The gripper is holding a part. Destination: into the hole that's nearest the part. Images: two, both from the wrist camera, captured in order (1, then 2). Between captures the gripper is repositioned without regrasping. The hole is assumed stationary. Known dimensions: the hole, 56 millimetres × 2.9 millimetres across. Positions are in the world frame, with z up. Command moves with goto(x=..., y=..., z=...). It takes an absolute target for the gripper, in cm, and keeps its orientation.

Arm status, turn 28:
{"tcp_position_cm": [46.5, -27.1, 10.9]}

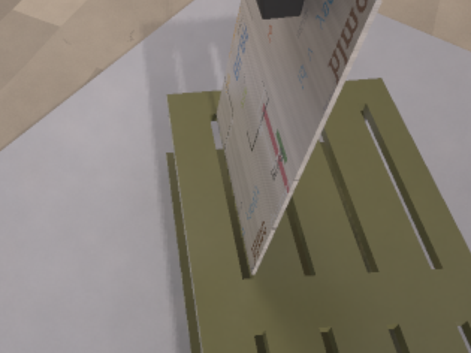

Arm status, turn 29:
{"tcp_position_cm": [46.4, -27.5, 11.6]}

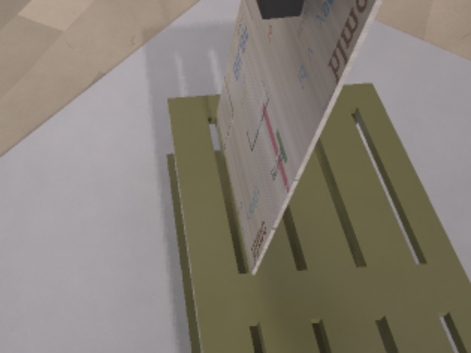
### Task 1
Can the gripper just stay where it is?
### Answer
goto(x=46.4, y=-27.5, z=11.6)
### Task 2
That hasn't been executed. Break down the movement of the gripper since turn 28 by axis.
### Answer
[-0.1, -0.4, 0.7]
